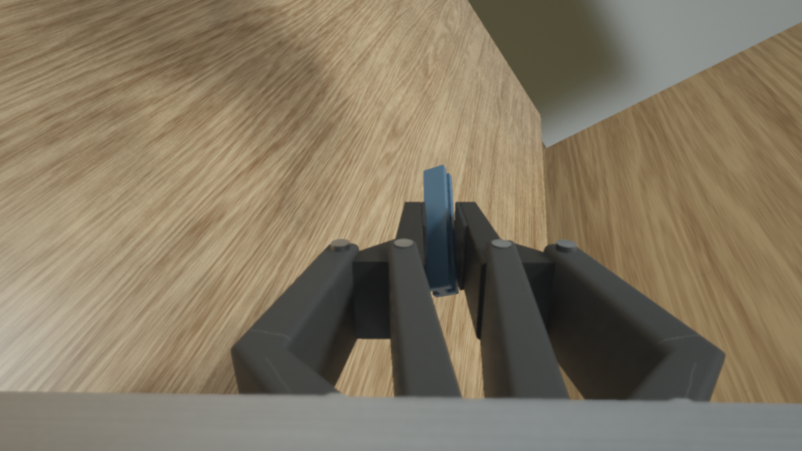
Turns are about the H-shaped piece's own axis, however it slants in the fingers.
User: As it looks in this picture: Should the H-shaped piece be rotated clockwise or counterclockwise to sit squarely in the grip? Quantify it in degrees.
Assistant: Clockwise, 27 deg
